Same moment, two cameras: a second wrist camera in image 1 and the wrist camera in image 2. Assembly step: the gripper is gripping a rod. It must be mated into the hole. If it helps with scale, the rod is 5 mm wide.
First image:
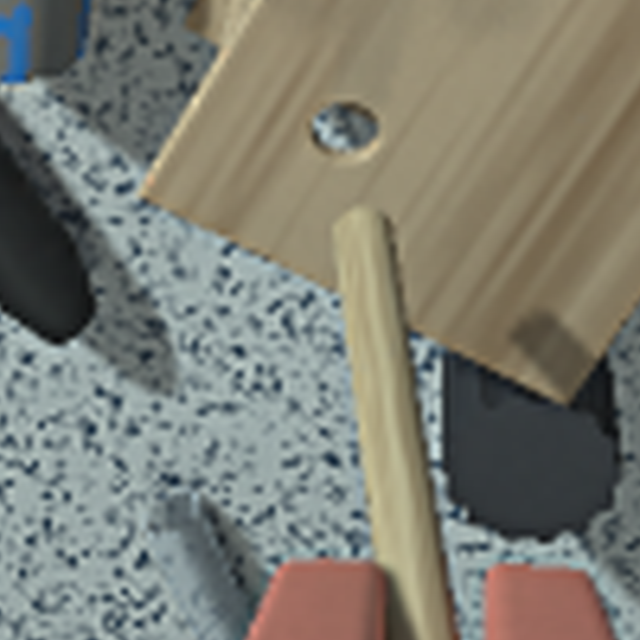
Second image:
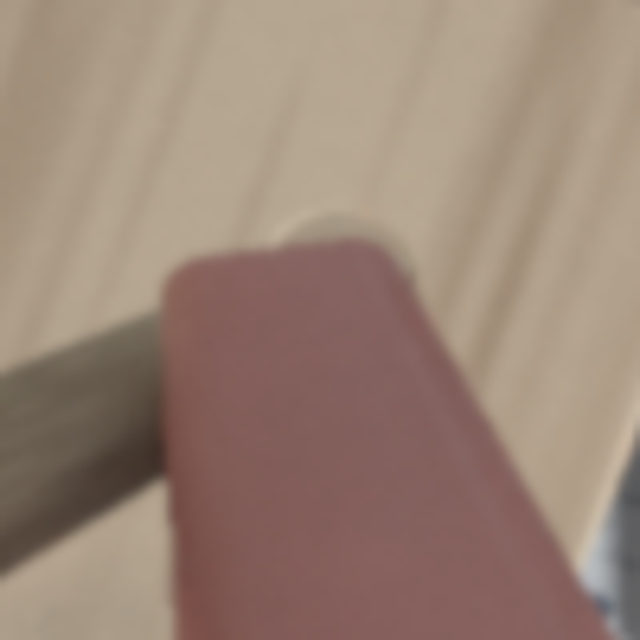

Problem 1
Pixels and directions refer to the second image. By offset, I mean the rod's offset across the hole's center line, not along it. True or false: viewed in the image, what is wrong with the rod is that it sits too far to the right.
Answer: False
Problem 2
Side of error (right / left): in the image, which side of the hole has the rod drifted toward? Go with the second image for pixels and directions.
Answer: Left
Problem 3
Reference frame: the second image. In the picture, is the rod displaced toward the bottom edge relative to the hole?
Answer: No
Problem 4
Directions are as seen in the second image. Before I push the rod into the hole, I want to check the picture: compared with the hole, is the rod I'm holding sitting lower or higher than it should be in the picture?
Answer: higher
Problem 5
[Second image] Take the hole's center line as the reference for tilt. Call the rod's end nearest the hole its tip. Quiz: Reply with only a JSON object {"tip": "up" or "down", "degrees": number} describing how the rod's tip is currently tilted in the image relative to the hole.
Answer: {"tip": "down", "degrees": 7.9}
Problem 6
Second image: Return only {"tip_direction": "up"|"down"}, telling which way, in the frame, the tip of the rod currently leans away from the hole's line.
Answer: {"tip_direction": "down"}
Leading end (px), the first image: (362, 228)
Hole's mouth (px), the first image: (346, 133)
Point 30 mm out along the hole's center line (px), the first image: (322, 375)
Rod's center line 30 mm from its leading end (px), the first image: (411, 565)
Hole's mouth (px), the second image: (337, 287)
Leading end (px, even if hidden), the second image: (288, 326)
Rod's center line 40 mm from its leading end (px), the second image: (59, 441)
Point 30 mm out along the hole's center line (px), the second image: (361, 484)
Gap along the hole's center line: 11.5 mm
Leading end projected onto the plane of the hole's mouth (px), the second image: (283, 262)
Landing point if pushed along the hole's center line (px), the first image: (368, 146)
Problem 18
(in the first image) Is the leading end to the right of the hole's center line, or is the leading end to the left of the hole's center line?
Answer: Right
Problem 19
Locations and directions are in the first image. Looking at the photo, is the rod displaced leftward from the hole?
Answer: No
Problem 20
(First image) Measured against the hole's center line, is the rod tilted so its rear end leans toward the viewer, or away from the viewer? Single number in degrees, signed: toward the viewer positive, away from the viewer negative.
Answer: -8.7
